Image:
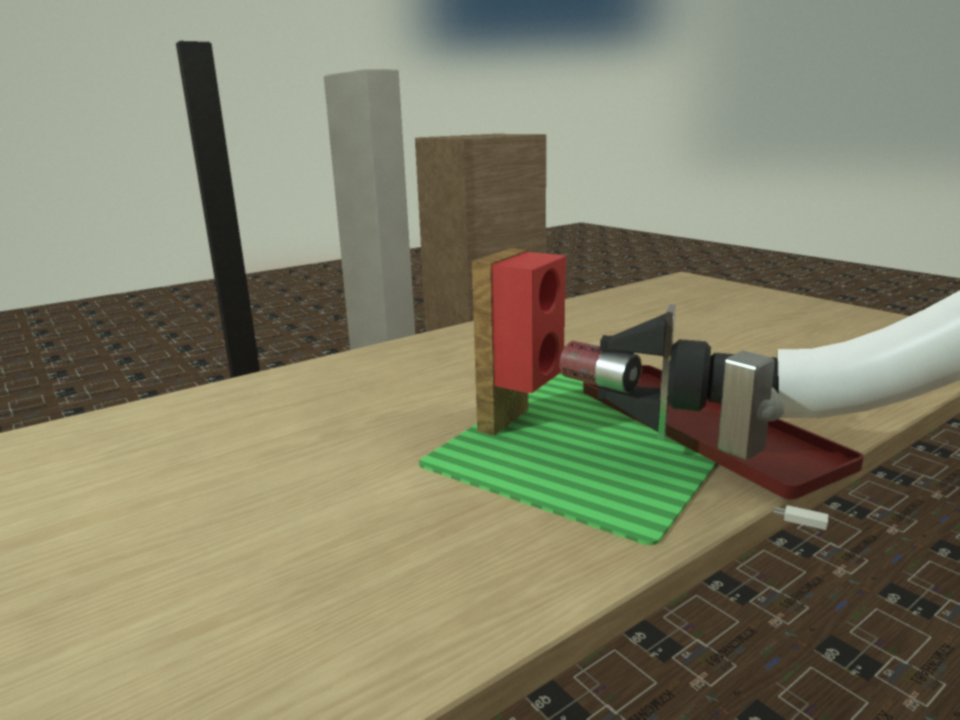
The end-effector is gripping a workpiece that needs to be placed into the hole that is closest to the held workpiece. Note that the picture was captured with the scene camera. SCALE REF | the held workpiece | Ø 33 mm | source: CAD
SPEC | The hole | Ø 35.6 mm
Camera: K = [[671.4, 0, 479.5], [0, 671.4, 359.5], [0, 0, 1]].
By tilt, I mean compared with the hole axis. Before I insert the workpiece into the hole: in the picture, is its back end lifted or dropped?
Dropped

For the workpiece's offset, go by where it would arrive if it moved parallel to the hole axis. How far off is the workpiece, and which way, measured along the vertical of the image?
1.6 mm toward the bottom

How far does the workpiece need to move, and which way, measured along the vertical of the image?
1.6 mm toward the top

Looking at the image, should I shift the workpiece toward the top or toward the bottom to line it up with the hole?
Shift it toward the top of the image.

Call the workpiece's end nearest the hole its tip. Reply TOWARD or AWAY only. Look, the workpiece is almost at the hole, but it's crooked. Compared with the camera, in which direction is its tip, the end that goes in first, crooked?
AWAY

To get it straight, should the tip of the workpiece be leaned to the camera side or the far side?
Lean it 7.8° to the camera side.

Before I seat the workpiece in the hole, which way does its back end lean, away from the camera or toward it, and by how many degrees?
Toward the camera, by 7.8 degrees.
